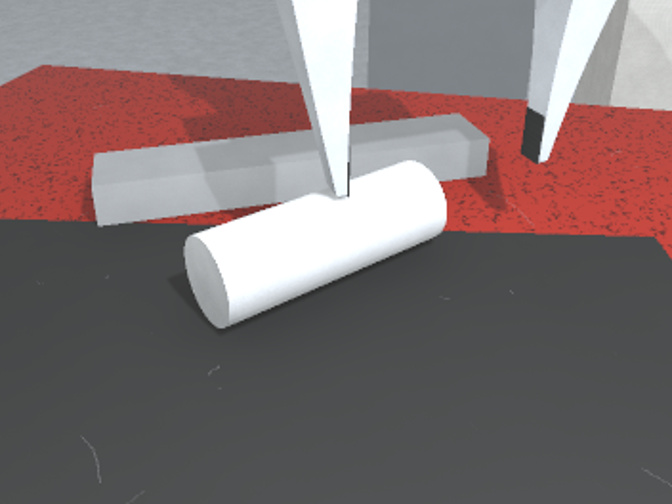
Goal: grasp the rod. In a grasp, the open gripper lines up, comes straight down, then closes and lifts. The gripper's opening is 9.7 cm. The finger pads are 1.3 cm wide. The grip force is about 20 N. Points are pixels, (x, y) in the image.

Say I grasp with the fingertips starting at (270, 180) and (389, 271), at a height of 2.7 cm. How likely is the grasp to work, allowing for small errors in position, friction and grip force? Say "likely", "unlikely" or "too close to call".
too close to call
